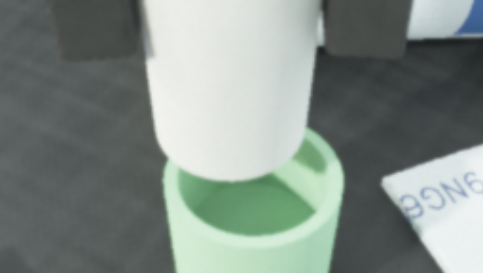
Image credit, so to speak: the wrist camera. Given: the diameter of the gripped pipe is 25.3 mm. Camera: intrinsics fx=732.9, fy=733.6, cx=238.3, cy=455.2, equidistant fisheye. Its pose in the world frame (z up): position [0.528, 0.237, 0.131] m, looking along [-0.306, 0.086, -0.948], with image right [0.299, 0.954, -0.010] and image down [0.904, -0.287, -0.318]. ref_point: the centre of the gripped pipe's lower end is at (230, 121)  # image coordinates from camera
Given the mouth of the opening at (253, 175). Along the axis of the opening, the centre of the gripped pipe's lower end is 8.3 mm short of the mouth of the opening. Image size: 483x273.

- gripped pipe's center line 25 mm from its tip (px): (230, 15)

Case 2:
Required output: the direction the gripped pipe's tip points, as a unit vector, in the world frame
[-0.08, 0.01, -1.00]
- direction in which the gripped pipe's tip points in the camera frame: [-0.01, 0.24, 0.97]
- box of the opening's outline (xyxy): [177, 122, 330, 236]

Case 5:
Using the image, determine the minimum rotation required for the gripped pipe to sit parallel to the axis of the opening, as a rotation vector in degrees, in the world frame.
[-1, -5, 0]

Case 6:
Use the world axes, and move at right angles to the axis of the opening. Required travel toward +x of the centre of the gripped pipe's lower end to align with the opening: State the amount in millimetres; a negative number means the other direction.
6.4
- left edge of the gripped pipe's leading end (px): (156, 123)
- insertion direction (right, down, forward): [0.01, 0.32, 0.95]

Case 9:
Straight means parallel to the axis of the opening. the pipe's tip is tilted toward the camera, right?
no

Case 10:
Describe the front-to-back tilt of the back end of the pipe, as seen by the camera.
Leaning toward the camera

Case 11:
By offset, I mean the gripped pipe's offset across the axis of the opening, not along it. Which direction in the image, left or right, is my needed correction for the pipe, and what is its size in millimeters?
Right, 3.9 mm
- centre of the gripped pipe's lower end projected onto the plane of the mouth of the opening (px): (231, 153)

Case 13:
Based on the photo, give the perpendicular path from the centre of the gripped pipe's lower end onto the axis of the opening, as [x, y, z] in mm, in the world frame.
[6.4, 2.1, 0.0]

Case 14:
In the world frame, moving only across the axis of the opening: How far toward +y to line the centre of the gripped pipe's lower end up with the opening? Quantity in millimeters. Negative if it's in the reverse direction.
2.1

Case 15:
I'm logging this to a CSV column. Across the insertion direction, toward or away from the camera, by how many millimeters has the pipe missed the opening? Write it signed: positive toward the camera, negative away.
-5.5

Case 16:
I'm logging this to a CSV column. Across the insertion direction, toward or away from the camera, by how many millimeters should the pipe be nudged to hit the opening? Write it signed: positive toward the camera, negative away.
5.5
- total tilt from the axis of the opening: 5°
